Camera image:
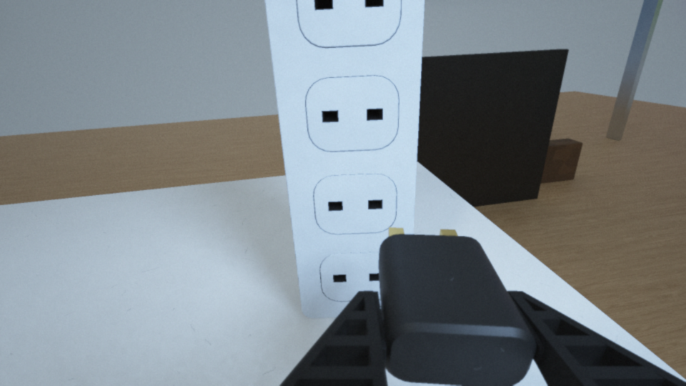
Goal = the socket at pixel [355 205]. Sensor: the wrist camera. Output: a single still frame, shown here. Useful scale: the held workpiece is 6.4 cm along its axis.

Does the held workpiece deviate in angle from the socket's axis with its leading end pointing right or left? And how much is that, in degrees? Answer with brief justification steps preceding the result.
Leading end at (421, 231)
50 mm back along its center line: (446, 319)
If it were straight, that would be at (458, 319)
The difference has a component of 11.3 px left
At about 3.44 px/mm, that's 11.3 / 3.44 = 3.3 mm
Its rear end leans asin(3.3 / 50) = 4° that way, so its leading end points right
So: Right, 4 degrees

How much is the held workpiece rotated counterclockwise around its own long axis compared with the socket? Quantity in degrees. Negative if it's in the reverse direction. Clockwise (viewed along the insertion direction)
-3

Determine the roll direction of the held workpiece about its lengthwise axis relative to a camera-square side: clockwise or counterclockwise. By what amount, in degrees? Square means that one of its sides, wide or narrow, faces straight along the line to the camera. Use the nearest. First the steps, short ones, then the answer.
Across its leading end, its midline runs from (388, 230) to (454, 232)
Square to the camera, that would run from (389, 239) to (453, 223)
So it's rolled about 19° clockwise
So: Clockwise, 19 degrees

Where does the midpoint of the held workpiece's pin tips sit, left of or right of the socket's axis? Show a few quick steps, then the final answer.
Leading end at (421, 231), socket at (355, 205)
Gap along the axis ≈ 39.8 mm
Pushed straight in, it lands at (405, 193)
Its miss has a component of 51.0 px right
Scale that way ≈ 1.83 px/mm
Offset = 51.0 / 1.83 = 27.9 mm
So: Right
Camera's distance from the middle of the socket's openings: 18.4 cm
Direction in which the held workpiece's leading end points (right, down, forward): [0.07, -0.40, 0.91]
